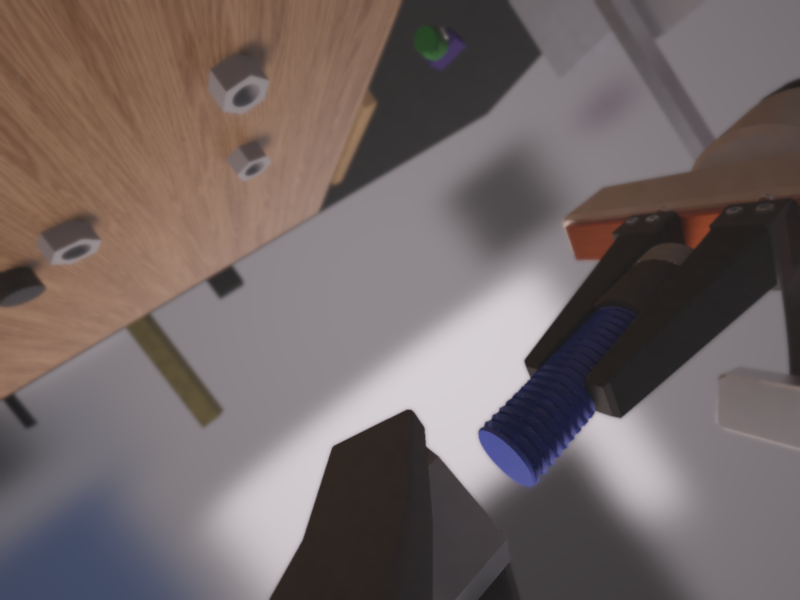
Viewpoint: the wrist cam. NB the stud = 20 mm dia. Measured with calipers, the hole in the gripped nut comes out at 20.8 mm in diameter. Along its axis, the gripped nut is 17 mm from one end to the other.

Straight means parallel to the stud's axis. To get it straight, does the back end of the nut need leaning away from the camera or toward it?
Toward the camera

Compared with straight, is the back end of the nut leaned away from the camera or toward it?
Away from the camera

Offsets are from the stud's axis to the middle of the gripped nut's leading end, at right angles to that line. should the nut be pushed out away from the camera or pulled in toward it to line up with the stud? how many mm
pushed out away from the camera, 15.1 mm

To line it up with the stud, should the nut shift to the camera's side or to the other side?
the other side

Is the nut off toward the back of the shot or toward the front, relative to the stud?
Toward the front
